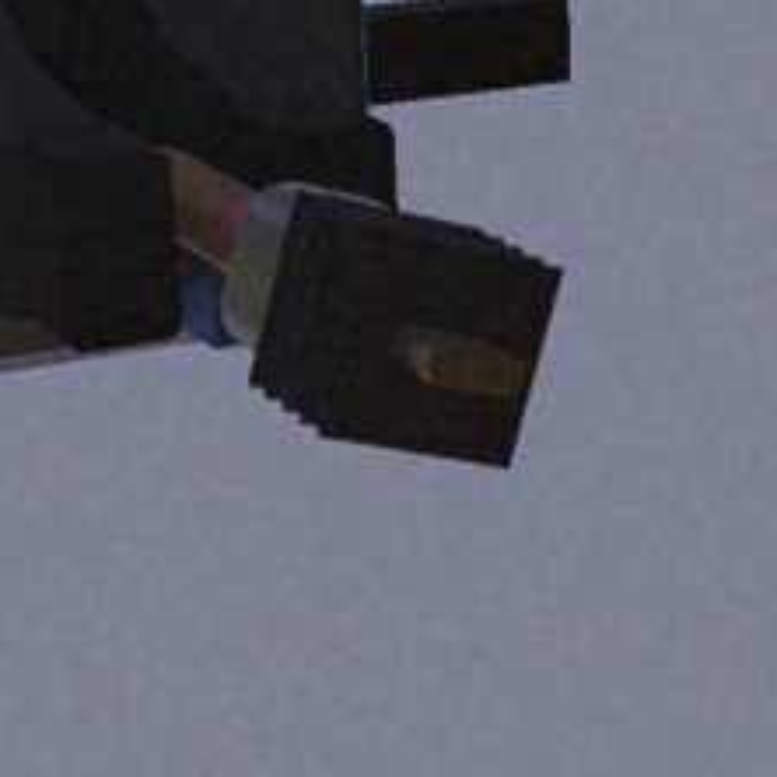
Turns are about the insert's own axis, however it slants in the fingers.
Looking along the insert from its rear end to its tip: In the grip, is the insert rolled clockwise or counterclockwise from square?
counterclockwise
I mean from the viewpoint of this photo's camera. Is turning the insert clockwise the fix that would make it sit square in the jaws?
no
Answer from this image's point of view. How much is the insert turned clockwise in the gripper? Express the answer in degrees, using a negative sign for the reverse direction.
19
